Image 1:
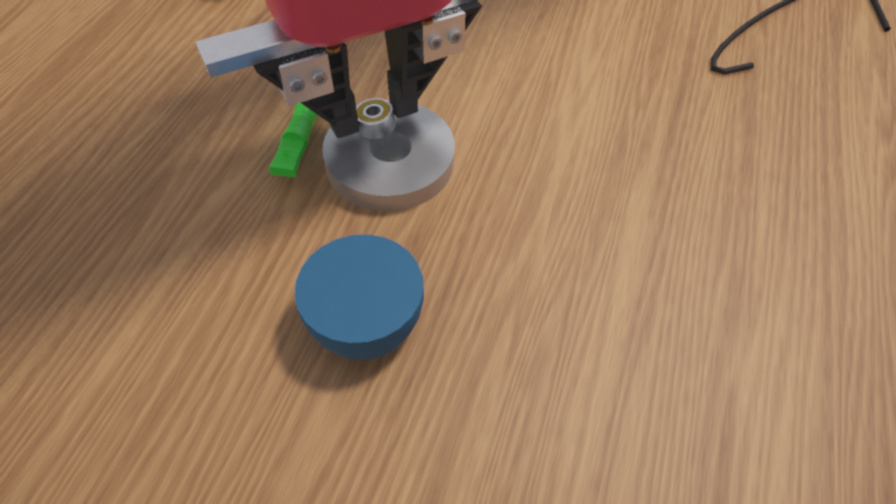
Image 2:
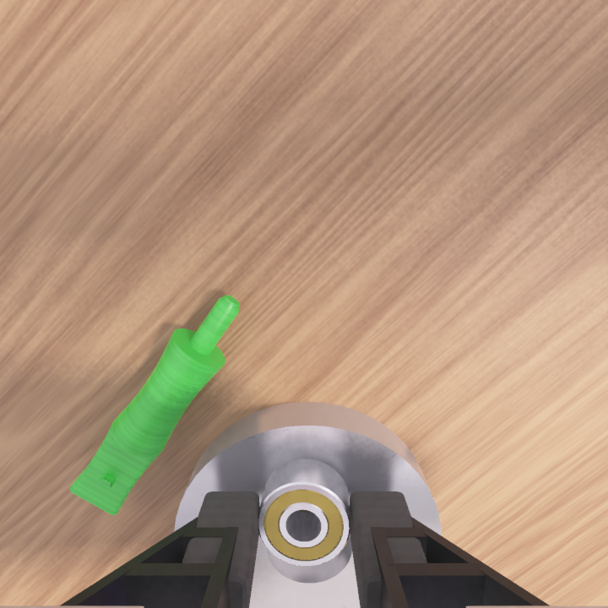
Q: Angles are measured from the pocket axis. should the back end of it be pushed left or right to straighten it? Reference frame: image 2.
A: right
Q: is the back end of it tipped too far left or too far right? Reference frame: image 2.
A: left
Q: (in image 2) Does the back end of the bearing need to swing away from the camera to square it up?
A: Yes
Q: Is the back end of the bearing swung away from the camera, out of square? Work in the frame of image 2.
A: No
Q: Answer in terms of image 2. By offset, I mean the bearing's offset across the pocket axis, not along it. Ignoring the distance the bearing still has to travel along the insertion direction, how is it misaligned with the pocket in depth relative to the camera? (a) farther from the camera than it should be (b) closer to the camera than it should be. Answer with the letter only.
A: b
